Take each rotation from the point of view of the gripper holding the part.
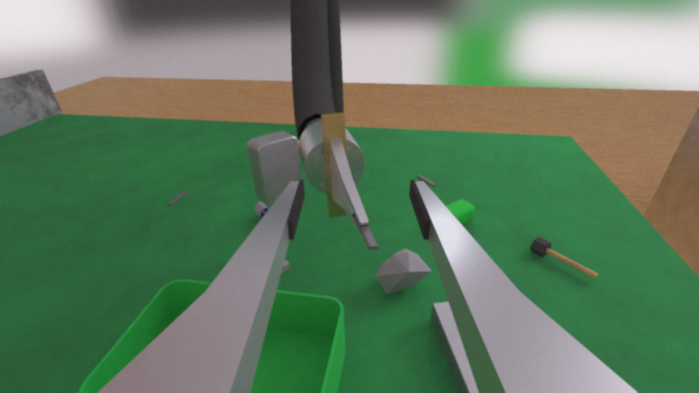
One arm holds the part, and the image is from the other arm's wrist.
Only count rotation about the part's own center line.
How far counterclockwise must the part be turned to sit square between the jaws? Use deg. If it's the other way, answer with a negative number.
-13
